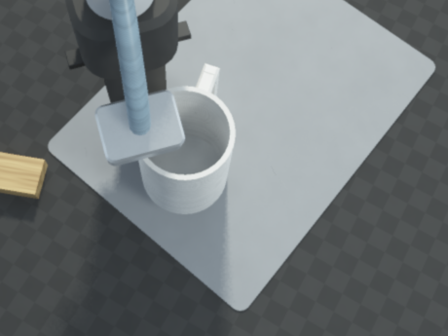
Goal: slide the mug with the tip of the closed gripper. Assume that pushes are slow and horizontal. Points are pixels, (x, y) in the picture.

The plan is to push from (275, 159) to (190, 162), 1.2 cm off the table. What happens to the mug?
It slides along with almost no turn.
